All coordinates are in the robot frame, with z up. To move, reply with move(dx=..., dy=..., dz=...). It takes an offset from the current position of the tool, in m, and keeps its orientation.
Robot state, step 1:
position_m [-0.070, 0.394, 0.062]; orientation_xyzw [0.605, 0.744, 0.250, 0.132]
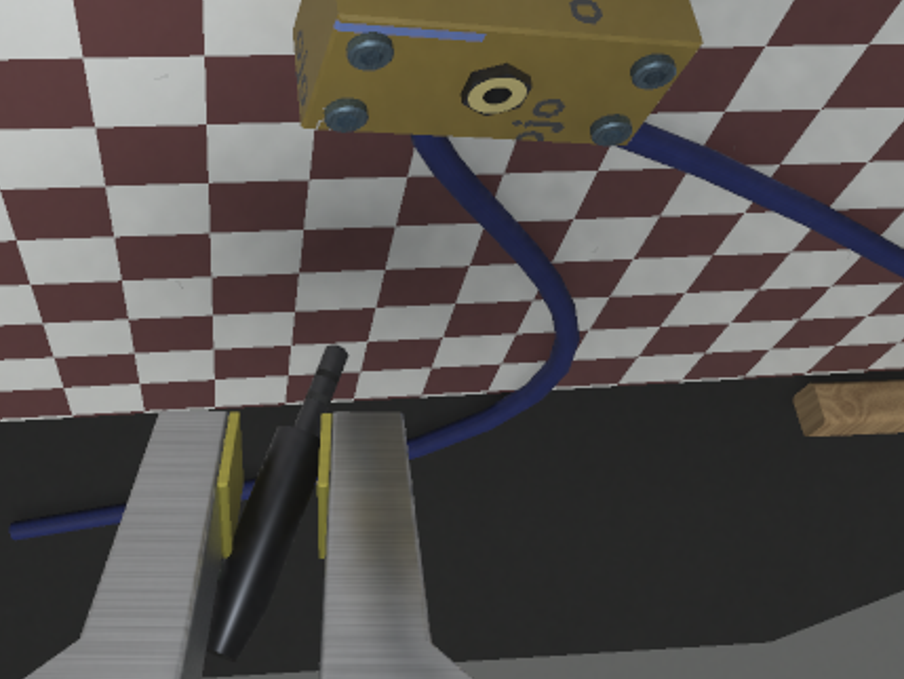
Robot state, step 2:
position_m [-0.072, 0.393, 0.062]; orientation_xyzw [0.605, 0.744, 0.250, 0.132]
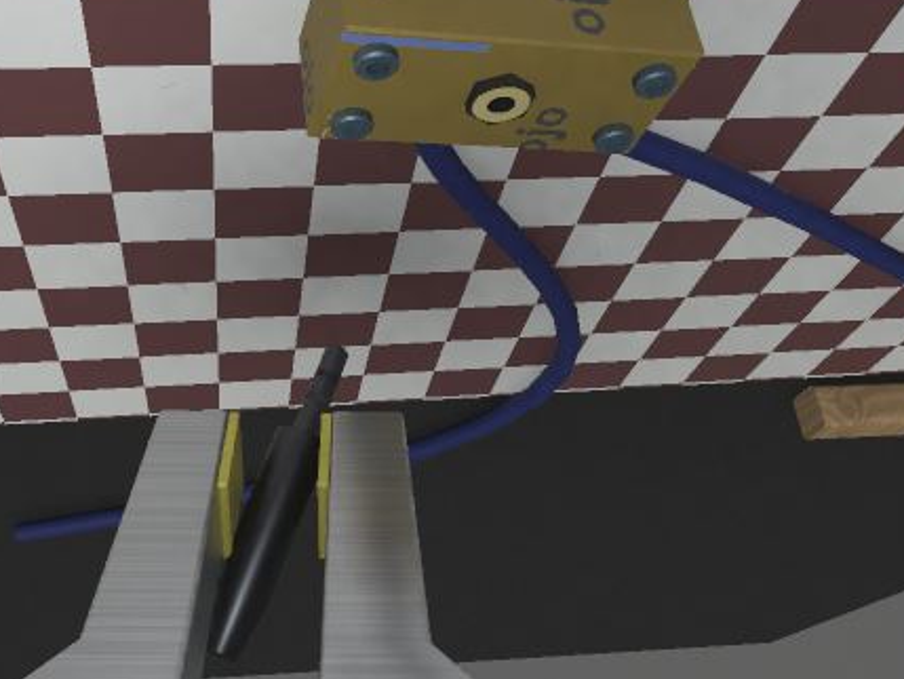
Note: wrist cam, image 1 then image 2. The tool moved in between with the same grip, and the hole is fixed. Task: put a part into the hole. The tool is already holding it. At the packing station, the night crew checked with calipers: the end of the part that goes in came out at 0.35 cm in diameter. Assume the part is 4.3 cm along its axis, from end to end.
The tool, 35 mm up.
move(dx=0.000, dy=0.000, dz=0.035)

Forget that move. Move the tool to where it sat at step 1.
move(dx=0.002, dy=0.001, dz=0.000)
